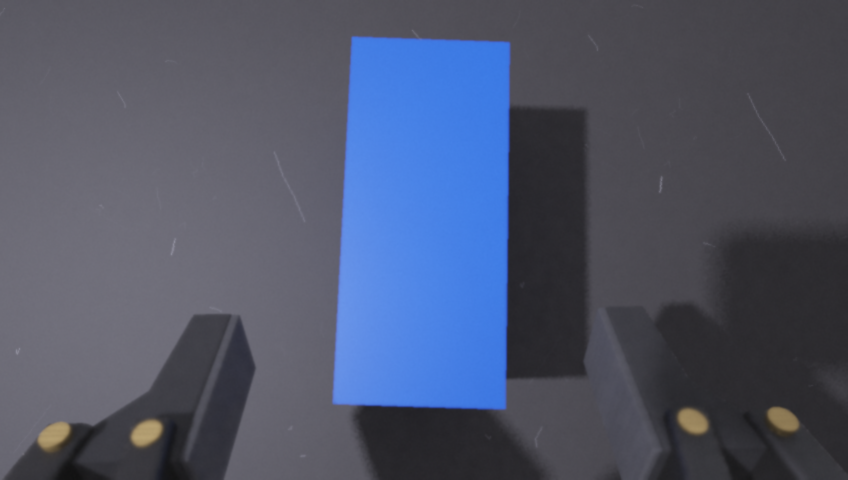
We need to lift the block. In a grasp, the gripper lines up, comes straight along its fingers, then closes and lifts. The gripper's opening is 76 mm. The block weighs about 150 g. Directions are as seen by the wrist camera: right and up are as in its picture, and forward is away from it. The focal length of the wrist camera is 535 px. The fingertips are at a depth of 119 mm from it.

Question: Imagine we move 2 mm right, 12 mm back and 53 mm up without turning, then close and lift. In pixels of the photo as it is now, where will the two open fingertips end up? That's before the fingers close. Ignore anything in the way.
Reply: (238, 85) and (617, 80)

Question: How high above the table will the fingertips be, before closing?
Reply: 71 mm

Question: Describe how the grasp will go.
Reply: The fingers miss it, and close on air.
